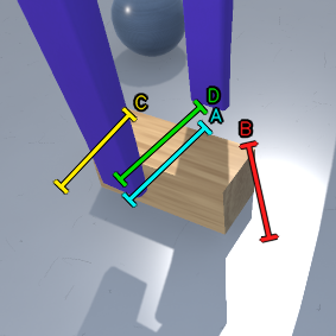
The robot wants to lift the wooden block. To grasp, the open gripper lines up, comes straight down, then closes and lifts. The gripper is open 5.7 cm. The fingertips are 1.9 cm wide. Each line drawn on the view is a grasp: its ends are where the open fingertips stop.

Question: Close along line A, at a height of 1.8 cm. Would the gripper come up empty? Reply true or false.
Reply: false
